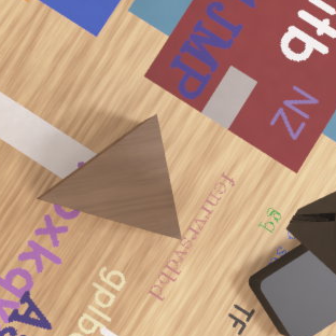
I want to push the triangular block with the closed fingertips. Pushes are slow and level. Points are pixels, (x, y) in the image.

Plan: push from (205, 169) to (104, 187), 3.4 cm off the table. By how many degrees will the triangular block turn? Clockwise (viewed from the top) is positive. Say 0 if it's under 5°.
0
